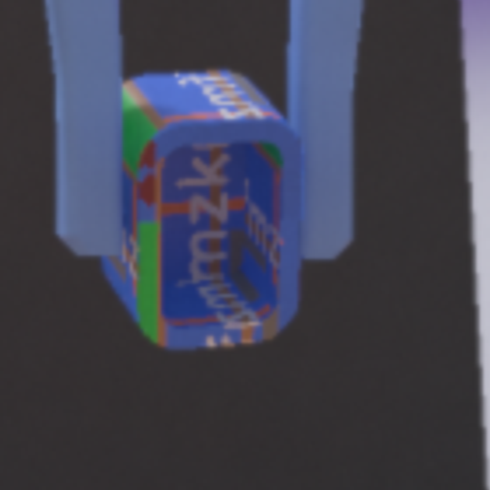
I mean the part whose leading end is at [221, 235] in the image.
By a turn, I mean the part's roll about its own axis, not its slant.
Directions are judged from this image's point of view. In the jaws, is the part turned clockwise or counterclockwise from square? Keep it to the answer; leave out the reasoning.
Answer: counterclockwise
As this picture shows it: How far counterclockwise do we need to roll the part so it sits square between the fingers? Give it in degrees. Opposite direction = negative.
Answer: -5
